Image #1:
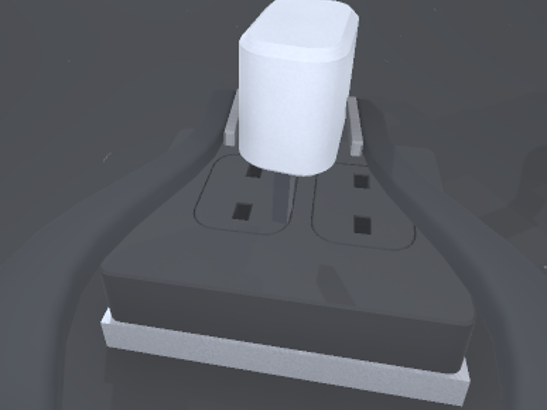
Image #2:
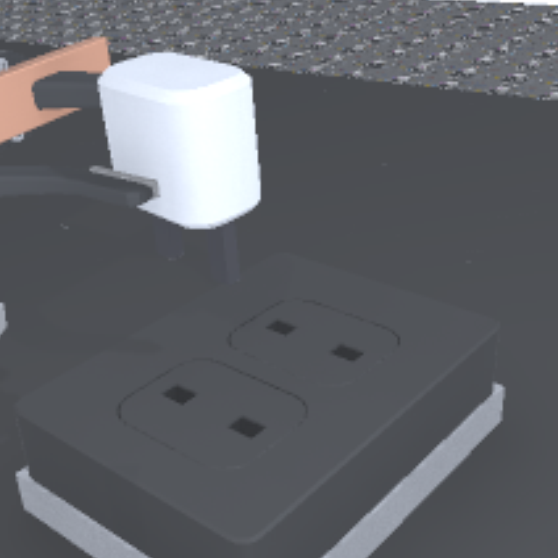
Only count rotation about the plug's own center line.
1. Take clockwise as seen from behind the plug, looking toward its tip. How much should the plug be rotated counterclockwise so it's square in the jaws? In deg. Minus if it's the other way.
10
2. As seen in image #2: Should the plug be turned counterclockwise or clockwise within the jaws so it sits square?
counterclockwise
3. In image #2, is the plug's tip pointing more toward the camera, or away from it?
away
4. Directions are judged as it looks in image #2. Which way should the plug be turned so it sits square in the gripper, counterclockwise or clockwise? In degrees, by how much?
10° counterclockwise
